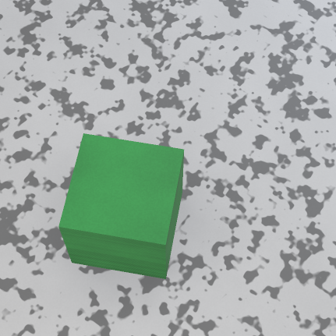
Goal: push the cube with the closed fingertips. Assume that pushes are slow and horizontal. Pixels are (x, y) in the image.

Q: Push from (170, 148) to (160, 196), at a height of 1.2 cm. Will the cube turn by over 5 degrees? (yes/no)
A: yes
